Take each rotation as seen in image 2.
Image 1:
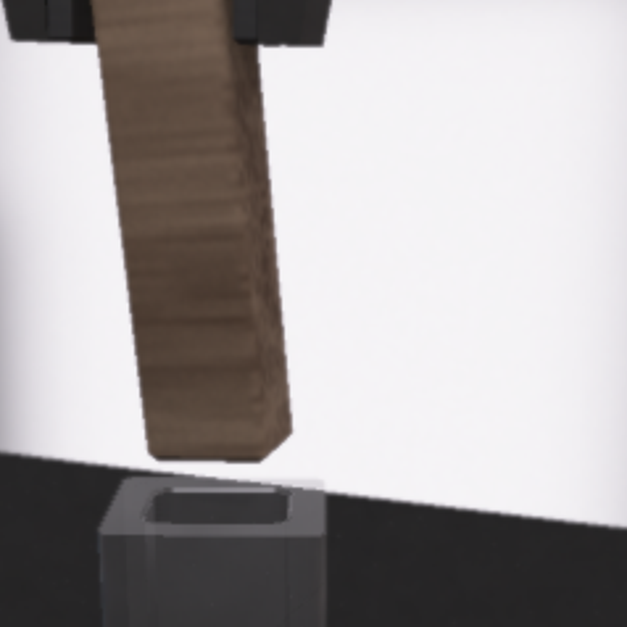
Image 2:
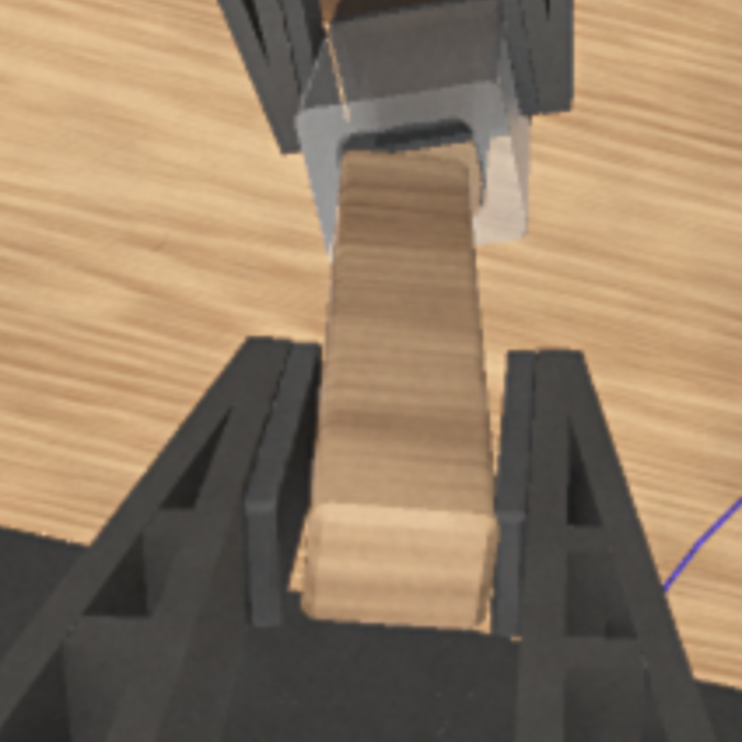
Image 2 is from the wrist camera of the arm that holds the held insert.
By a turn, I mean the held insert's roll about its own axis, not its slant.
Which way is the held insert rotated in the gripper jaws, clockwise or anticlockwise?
Clockwise
